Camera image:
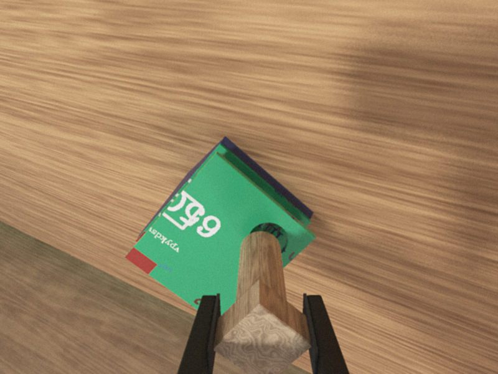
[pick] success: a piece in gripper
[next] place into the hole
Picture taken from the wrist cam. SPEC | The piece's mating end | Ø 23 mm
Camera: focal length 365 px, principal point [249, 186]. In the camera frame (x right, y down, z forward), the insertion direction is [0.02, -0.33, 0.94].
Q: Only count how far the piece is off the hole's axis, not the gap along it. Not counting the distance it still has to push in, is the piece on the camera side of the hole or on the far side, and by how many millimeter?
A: On the camera side, 1.3 mm.

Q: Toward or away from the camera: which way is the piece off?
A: Toward the camera

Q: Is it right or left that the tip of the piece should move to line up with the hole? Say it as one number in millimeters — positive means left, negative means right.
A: -4.7

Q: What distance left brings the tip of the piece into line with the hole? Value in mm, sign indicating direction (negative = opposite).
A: -4.7

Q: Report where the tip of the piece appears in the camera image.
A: [260, 249]

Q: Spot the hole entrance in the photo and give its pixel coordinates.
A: [268, 240]

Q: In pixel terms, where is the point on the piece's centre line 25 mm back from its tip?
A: [260, 273]

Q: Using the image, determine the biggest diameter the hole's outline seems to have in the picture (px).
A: 40

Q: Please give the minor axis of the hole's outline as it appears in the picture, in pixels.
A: 35

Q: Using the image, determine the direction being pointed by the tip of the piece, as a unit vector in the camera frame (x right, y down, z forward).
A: [0.02, -0.33, 0.94]

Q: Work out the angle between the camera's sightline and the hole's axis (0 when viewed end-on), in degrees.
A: 28

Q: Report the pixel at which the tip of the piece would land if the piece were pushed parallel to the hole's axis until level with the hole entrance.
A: [260, 239]

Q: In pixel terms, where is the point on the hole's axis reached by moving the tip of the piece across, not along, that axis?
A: [268, 251]

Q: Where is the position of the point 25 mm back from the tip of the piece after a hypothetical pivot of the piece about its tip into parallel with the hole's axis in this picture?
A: [260, 273]
